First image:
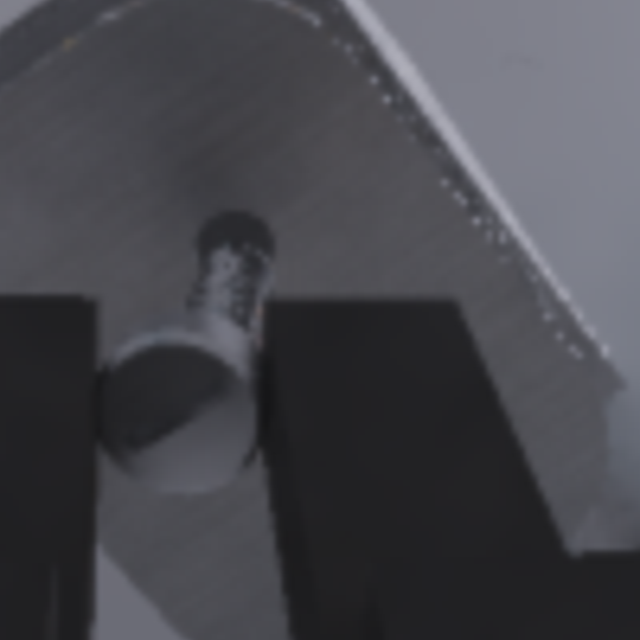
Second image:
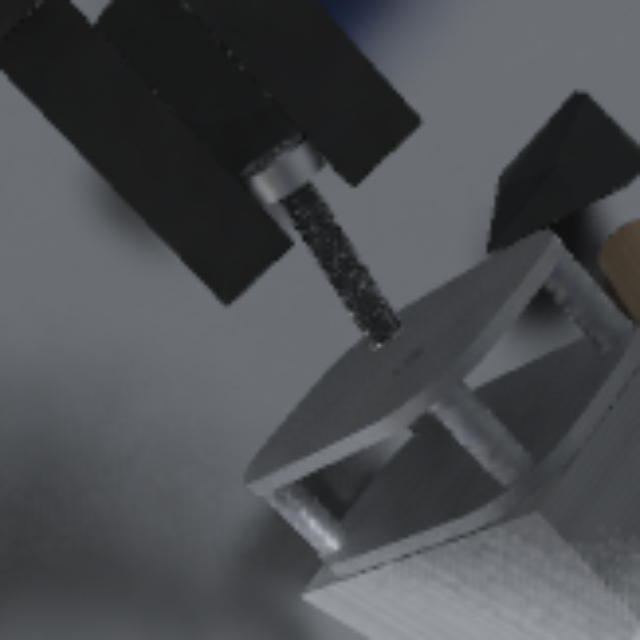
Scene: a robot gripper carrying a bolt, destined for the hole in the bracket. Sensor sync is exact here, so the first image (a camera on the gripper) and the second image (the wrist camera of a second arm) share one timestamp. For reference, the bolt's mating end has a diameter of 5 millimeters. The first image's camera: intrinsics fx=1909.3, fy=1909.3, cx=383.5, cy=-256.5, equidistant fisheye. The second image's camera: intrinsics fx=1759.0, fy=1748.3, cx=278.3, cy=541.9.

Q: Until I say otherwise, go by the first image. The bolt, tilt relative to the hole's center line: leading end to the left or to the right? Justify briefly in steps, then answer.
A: Leading end at x=239, y=279
20 mm back along its center line: x=195, y=377
If it were straight, that would be at x=258, y=404
The difference has a component of 58.9 px to the left
At about 17.76 px/mm, that's 58.9 / 17.76 = 3.3 mm
Its tail end leans asin(3.3 / 20) = 9° that way, so its leading end points to the right
Final answer: Right

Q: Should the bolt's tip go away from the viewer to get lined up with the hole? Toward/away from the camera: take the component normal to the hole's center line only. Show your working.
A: The first image: leading end at x=239, y=279, hole at x=234, y=248
The second image: leading end at x=387, y=338, hole at x=409, y=360
Let g be the gap along the axis, d the offset away from the first image's camera, and s the offset to the right in the first image
s ≈ 0.0 mm
In the first image it looks 2.1 mm out along the axis: 0.35 g + 0.94 d = 2.1
In the second image it looks 3.9 mm out along the axis: 0.98 g + 0.2 d - 0.03 s = 3.9
Solving: g = 3.8 mm, d = 0.8 mm
Final answer: No

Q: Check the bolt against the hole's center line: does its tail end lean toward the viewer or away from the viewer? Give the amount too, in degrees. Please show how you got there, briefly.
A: Leading end at x=239, y=279
20 mm back along its center line: x=195, y=377
If it were straight, that would be at x=258, y=404
The difference has a component of 33.0 px toward the viewer
At about 15.92 px/mm, that's 33.0 / 15.92 = 2.1 mm
Its tail end leans asin(2.1 / 20) = 6° that way, so its leading end points away from the viewer
Final answer: Toward, 6 degrees
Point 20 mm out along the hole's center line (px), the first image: x=252, y=365
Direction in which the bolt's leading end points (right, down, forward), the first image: [0.05, -0.01, 1.00]
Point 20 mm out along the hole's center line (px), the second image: x=299, y=240
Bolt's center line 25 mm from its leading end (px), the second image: x=278, y=165
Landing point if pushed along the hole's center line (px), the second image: x=408, y=360
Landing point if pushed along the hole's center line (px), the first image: x=237, y=259
